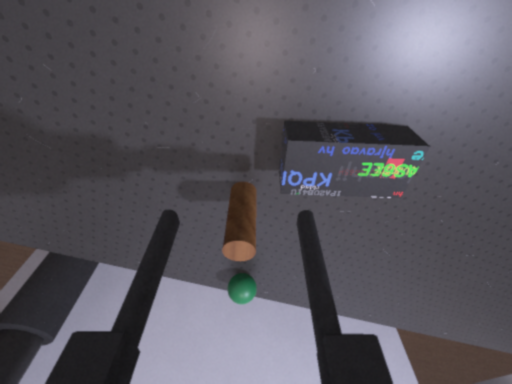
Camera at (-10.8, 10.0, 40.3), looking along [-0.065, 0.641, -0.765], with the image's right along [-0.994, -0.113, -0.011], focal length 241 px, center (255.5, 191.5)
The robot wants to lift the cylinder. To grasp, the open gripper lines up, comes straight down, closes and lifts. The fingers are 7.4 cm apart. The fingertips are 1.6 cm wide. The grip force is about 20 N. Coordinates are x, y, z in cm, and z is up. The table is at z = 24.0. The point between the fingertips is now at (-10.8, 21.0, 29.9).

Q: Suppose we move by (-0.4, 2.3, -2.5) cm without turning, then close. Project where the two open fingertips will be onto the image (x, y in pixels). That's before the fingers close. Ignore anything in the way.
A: (195, 216) and (291, 216)

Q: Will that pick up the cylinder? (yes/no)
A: yes
